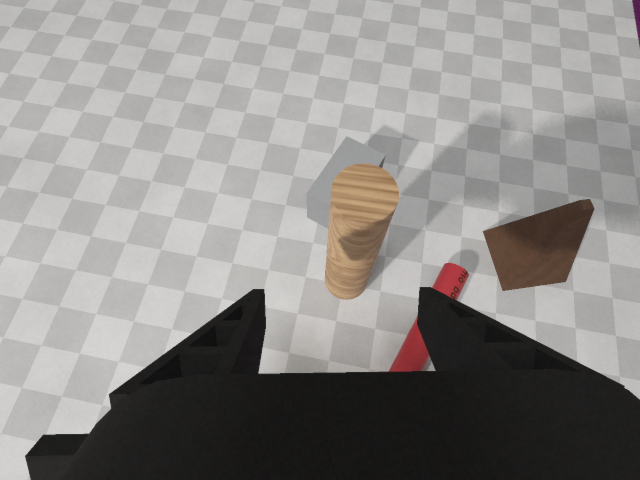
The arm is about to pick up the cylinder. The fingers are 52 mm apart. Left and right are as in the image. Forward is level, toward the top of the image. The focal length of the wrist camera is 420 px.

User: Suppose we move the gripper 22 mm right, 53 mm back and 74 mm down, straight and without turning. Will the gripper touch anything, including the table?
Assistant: No.

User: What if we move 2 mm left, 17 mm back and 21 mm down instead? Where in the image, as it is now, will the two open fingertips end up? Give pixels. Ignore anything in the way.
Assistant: (264, 367) and (405, 365)

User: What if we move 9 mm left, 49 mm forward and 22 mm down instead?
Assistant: (255, 210) and (375, 210)
